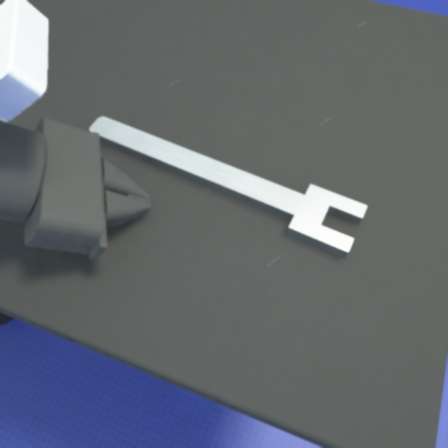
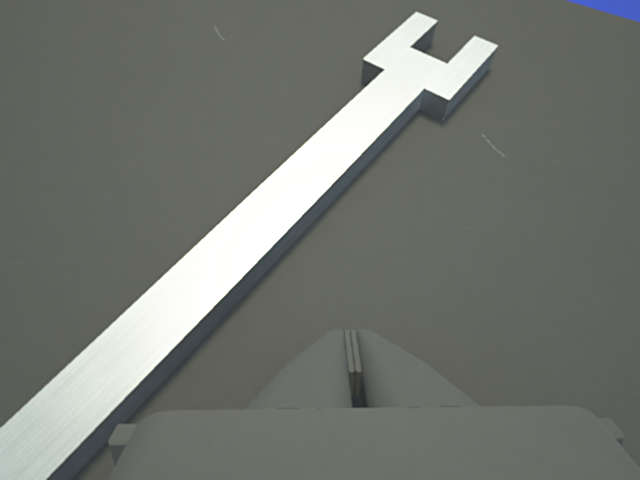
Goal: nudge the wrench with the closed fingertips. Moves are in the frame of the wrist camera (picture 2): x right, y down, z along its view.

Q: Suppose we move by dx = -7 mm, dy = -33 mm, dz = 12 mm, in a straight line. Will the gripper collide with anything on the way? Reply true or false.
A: false

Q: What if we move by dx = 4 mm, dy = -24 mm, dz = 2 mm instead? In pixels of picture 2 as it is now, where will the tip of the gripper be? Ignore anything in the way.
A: (359, 270)
